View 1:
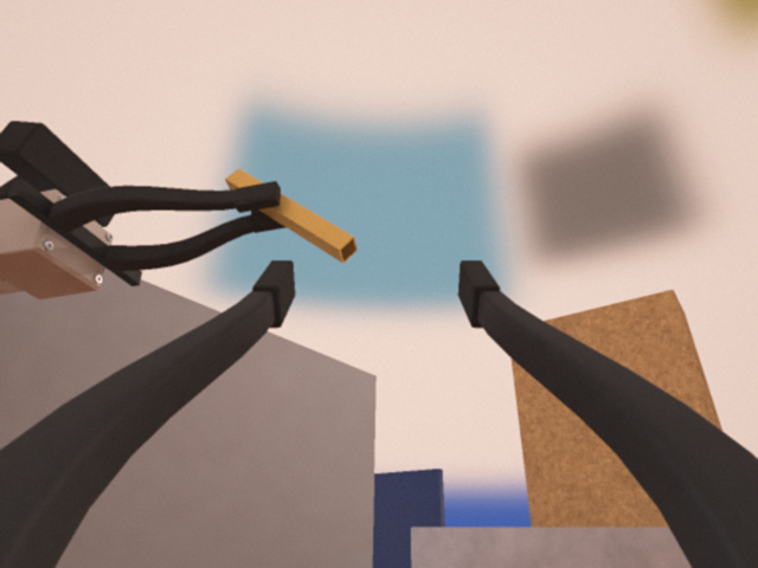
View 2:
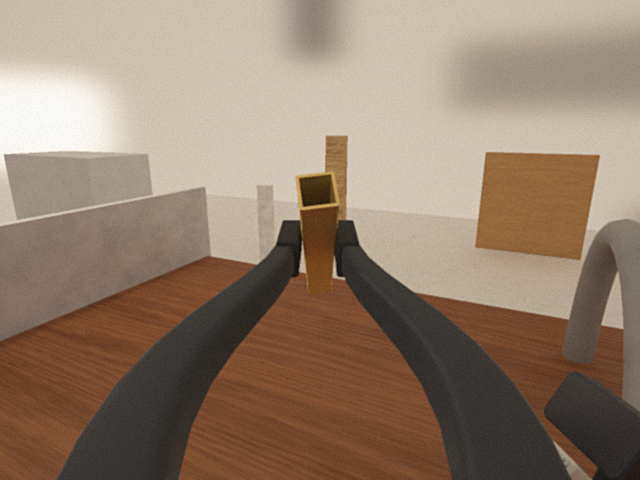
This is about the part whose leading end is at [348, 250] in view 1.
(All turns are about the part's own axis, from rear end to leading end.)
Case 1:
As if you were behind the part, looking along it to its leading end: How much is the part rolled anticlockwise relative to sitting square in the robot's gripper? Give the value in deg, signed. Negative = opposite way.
8
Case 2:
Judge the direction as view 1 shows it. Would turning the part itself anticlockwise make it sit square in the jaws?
Yes
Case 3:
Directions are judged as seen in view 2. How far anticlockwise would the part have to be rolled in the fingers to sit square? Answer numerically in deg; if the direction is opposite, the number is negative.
-8
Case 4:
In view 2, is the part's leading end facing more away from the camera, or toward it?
Away
